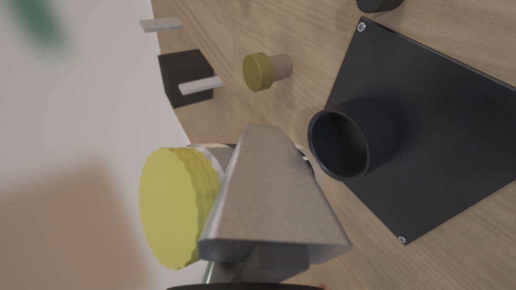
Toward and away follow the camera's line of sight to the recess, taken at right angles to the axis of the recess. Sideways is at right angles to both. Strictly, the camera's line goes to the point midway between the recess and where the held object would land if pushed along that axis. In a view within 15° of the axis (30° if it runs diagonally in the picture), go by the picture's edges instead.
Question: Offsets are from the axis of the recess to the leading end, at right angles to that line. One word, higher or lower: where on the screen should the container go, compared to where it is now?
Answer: higher

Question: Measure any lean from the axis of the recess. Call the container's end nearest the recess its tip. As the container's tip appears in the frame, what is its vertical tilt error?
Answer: Tip tilted down

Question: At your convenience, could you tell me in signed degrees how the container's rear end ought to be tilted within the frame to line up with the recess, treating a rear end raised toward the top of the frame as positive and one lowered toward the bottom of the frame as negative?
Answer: -8.7°

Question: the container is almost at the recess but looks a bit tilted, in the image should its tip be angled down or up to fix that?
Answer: its tip should be angled up.

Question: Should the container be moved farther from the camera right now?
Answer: No

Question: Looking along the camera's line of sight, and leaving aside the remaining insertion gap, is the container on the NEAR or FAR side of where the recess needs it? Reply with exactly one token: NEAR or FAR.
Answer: FAR

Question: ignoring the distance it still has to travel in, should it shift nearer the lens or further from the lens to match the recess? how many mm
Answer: nearer the lens, 5.5 mm

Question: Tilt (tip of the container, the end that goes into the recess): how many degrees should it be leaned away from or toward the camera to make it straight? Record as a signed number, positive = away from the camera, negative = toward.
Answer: -27.4°
